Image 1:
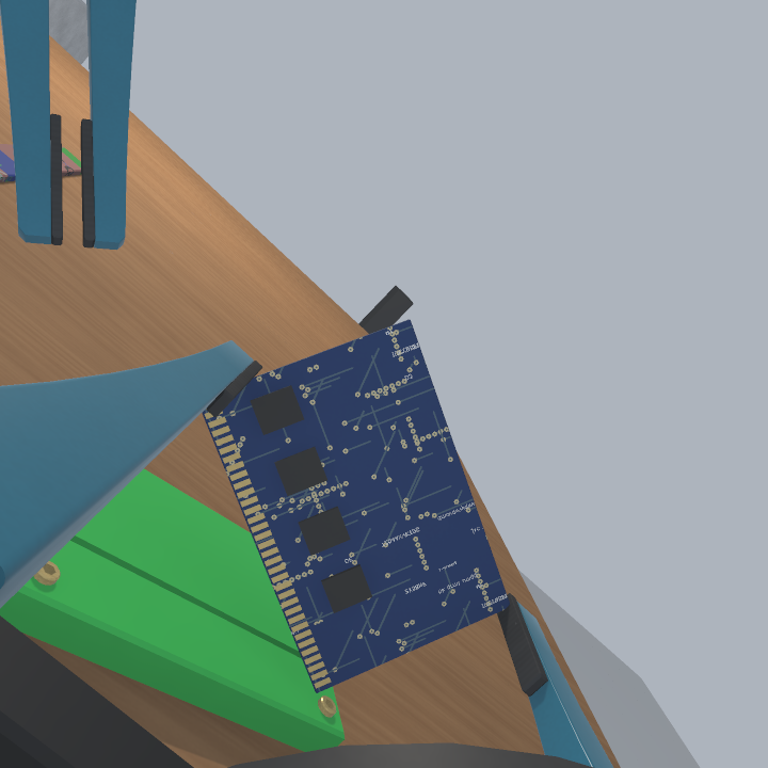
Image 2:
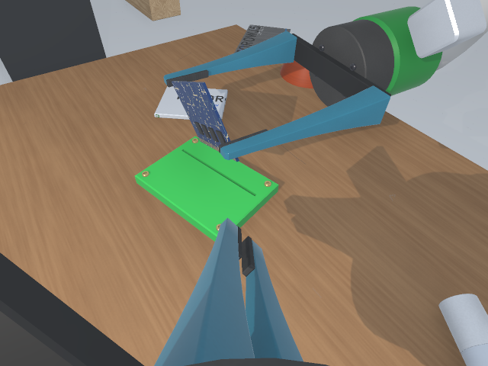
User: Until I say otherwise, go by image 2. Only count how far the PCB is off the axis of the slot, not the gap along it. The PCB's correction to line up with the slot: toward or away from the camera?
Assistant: Toward
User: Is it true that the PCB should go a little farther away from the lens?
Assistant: No
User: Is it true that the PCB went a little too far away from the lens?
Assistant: Yes
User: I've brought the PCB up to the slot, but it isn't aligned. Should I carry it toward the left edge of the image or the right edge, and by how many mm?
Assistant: The left edge, 1 mm
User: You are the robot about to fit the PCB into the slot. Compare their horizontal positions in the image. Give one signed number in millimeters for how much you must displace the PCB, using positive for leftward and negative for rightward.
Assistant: +1 mm
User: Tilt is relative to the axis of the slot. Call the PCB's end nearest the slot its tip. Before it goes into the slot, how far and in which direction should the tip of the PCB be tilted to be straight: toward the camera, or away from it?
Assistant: 20° away from the camera
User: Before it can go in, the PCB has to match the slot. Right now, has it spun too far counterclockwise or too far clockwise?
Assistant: clockwise
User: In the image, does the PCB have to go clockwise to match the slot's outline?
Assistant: No.
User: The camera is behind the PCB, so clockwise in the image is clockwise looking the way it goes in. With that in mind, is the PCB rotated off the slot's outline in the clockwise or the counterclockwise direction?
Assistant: It's rotated off in the clockwise direction.
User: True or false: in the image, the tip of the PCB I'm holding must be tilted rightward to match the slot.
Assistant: False
